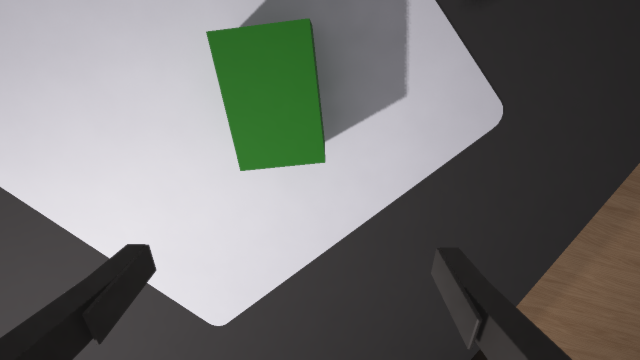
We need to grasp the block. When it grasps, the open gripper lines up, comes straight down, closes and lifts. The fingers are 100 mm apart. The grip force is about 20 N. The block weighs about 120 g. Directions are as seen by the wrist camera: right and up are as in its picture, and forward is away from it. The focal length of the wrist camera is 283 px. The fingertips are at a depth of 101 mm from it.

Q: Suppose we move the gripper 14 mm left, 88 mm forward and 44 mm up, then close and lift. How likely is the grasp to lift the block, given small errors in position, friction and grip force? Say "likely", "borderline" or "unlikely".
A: unlikely

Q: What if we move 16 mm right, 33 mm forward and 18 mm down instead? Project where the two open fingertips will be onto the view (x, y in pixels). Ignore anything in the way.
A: (227, 276) and (439, 279)

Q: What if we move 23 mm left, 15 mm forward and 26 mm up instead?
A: (118, 185) and (362, 187)

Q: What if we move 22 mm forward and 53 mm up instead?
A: (183, 122) and (412, 124)
